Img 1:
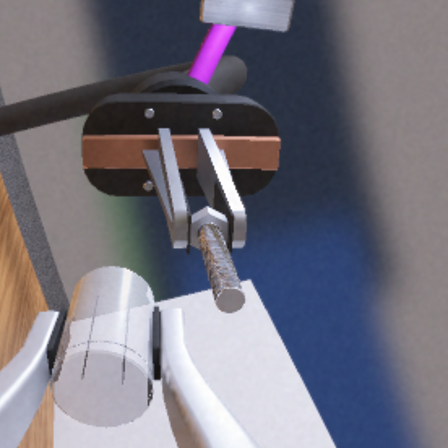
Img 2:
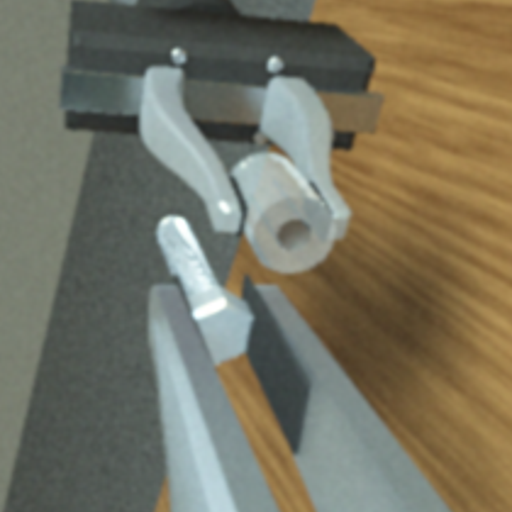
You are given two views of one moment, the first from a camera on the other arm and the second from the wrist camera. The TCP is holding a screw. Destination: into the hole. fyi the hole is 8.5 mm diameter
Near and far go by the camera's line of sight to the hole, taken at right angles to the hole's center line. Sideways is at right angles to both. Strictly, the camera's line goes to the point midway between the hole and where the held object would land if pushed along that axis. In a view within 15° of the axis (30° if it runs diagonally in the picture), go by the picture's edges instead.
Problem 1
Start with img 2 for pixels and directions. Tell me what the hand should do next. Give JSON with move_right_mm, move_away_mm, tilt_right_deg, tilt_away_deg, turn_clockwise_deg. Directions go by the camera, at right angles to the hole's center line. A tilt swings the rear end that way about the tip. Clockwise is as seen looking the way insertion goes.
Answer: {"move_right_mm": 25.1, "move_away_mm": 15.4, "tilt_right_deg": -2, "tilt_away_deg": -1, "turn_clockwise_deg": 0}
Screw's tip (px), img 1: [230, 301]
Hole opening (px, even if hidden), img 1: [113, 302]
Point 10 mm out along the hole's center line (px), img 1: [116, 282]
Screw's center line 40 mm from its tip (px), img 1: [209, 236]
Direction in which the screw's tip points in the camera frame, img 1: [0.07, 0.41, -0.91]
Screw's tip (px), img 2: [173, 231]
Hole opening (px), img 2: [294, 235]
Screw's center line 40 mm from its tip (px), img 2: [208, 313]
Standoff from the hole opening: 0.4 mm
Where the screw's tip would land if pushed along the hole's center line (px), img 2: [173, 230]
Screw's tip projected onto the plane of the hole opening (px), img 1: [230, 301]
